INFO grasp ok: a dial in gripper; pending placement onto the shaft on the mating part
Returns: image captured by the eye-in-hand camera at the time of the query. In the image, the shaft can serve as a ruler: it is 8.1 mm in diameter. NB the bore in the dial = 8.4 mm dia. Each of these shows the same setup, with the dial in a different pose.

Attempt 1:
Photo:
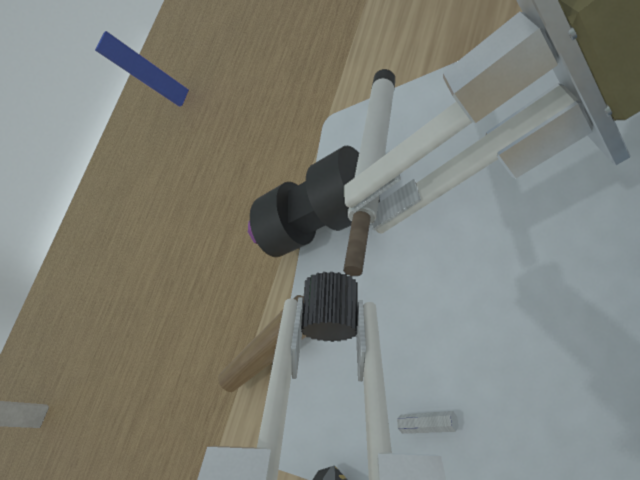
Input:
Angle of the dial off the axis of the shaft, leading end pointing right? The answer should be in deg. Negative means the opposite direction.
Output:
-8
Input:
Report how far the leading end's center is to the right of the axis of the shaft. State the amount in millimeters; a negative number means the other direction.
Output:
-7.5
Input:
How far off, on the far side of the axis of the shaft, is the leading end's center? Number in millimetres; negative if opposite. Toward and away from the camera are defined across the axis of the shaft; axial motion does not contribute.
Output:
-5.2

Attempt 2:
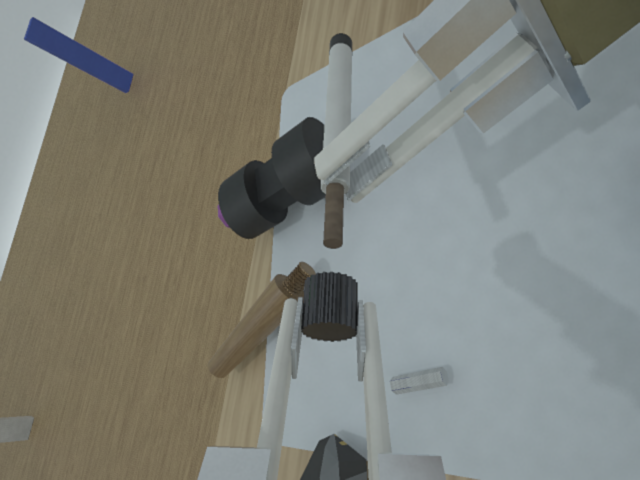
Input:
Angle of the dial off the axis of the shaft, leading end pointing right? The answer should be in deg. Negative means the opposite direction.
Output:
0
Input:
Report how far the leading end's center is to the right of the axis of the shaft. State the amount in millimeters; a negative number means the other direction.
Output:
0.0
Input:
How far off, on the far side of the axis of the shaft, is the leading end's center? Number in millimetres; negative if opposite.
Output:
0.0

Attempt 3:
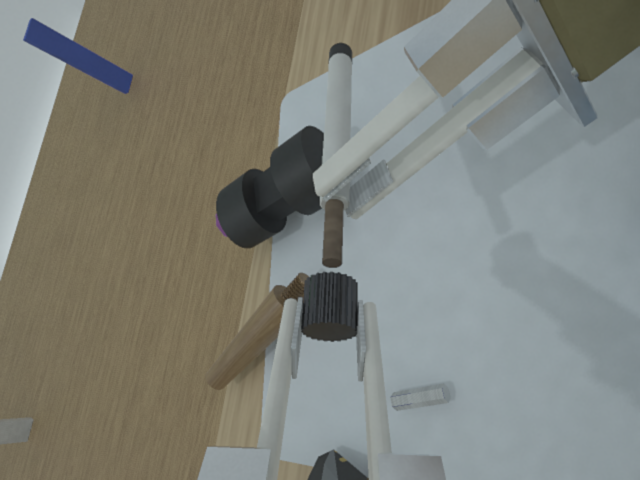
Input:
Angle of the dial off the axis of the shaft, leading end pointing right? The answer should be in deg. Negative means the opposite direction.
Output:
0
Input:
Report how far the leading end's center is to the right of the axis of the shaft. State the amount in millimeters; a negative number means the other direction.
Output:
0.0
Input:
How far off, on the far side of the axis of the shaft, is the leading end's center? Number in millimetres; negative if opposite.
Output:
0.0

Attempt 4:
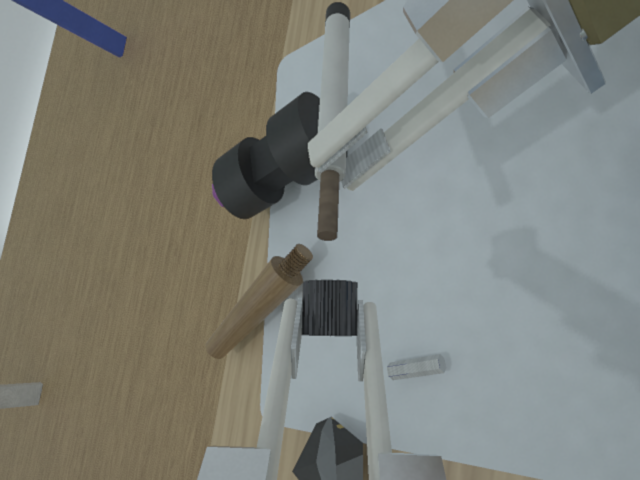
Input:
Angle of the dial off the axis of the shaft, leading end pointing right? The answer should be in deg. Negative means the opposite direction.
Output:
-2
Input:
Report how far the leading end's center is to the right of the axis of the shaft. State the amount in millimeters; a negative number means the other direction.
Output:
2.0
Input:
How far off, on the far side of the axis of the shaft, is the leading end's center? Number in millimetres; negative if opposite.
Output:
2.6

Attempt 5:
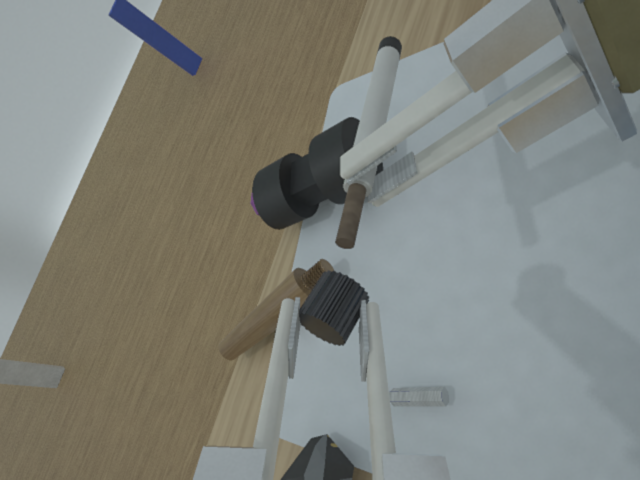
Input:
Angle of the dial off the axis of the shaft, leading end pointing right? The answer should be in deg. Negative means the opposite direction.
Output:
17
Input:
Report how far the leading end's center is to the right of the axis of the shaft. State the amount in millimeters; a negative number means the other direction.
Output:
4.0
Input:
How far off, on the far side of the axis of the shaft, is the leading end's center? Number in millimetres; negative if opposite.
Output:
0.7

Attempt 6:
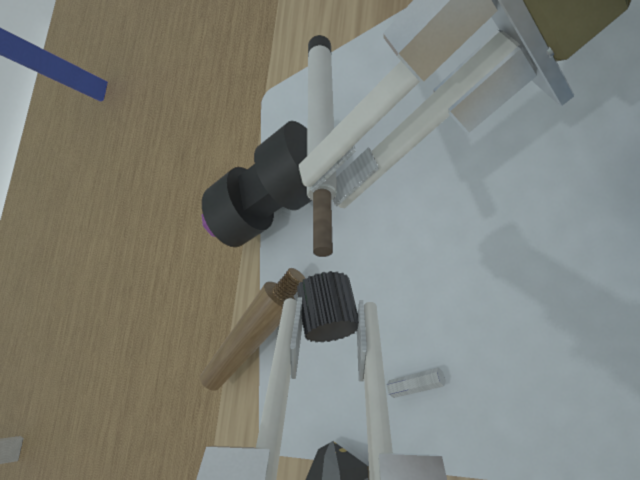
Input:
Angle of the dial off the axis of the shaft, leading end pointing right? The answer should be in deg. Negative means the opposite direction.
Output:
-10
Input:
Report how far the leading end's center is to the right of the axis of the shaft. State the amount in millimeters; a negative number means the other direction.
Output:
-0.1
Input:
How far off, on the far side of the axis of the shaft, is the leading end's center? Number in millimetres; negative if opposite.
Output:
1.4
